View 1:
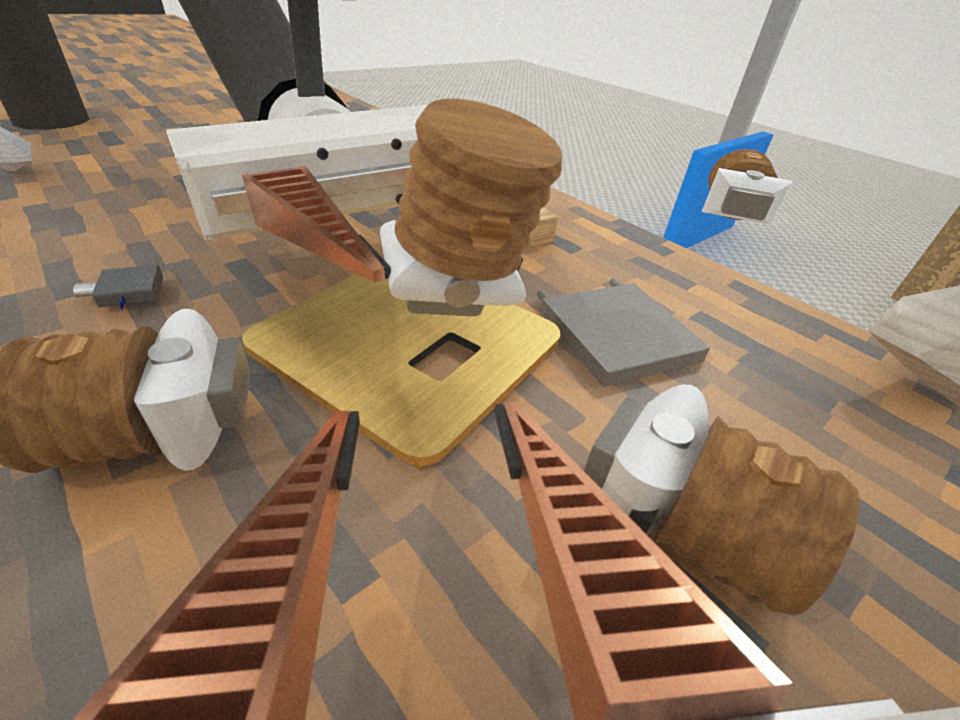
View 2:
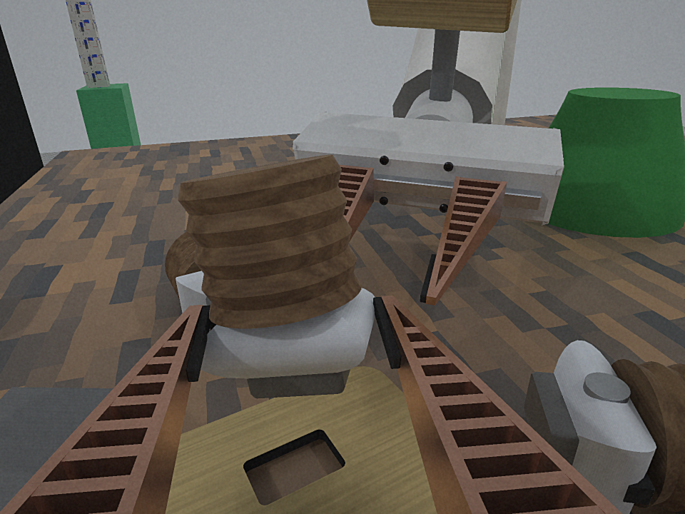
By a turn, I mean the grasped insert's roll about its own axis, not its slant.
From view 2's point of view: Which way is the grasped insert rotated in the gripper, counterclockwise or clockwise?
clockwise
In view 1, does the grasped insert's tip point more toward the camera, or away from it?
away
